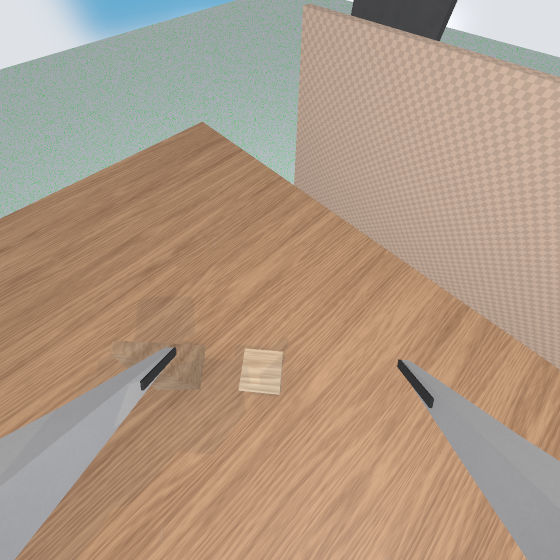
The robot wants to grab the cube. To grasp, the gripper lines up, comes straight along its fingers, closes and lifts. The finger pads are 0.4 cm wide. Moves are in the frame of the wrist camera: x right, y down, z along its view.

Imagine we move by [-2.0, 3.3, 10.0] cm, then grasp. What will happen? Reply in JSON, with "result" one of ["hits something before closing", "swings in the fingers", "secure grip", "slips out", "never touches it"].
{"result": "secure grip"}

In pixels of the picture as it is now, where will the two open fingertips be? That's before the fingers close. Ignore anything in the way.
[204, 352] and [318, 358]

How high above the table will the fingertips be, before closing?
3.1 cm
